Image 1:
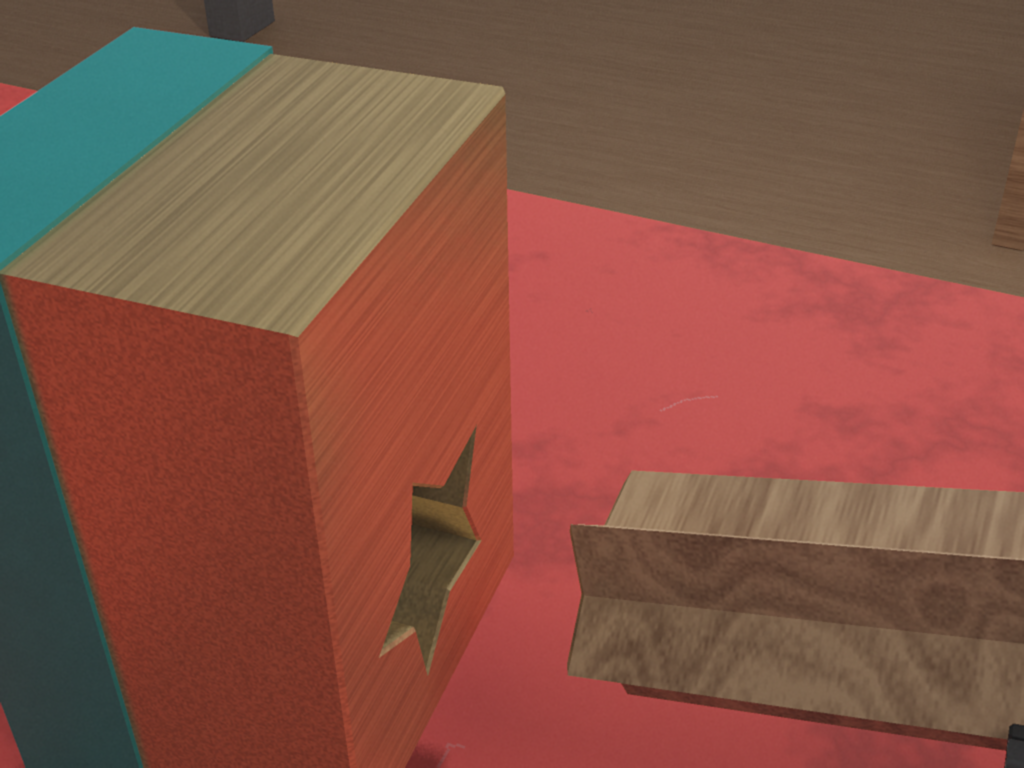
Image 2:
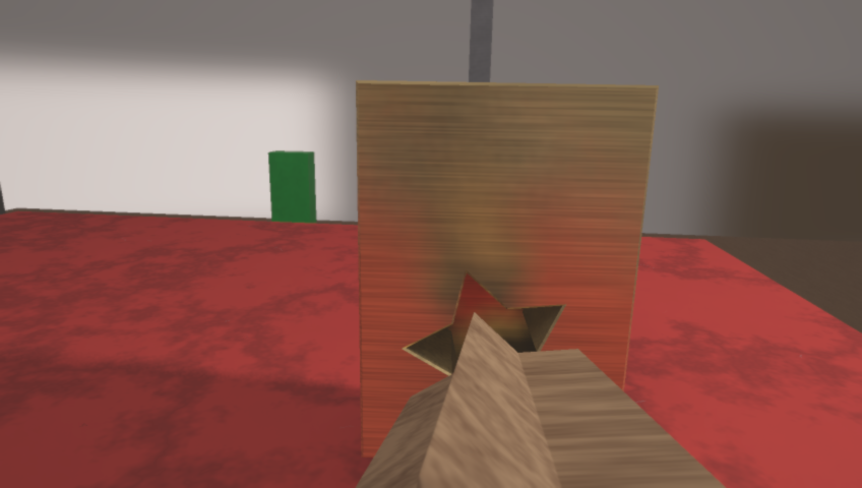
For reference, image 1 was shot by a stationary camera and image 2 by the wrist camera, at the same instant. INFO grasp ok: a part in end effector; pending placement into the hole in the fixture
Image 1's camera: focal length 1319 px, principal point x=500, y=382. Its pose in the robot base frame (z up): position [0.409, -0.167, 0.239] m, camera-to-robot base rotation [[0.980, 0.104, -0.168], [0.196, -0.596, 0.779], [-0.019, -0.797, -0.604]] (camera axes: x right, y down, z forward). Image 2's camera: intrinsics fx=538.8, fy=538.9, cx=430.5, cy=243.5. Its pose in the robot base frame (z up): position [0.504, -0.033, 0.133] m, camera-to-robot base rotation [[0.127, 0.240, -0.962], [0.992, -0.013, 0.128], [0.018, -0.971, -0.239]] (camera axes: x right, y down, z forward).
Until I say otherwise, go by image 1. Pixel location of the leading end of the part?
x=607, y=586
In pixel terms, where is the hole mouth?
x=437, y=555
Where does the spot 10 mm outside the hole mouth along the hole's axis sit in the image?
x=487, y=568
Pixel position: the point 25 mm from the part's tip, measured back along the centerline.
x=740, y=600
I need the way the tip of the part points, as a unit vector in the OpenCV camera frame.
[-0.86, -0.02, 0.50]
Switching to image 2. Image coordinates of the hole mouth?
x=490, y=351
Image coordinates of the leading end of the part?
x=501, y=399
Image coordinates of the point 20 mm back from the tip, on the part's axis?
x=503, y=424
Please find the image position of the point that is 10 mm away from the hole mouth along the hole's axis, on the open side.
x=492, y=366
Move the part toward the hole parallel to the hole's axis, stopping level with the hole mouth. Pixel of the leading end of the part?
x=491, y=341
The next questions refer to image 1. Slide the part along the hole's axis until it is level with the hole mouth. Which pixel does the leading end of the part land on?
x=437, y=543
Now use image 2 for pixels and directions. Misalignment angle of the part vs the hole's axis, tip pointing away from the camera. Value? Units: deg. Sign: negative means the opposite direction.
16.6
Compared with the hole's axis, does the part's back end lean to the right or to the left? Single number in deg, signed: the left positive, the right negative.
1.4
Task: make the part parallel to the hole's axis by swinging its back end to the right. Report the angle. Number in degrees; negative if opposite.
1.4
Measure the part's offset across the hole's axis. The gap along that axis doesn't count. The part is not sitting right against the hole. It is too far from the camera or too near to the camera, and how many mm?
Too near to the camera, by 3 mm.
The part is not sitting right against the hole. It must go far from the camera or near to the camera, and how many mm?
Far from the camera, by 3 mm.
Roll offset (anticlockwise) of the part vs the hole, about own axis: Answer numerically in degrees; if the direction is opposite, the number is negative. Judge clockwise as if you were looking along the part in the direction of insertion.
1.2
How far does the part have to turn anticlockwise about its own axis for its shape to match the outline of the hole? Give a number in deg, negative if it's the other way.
-1.2
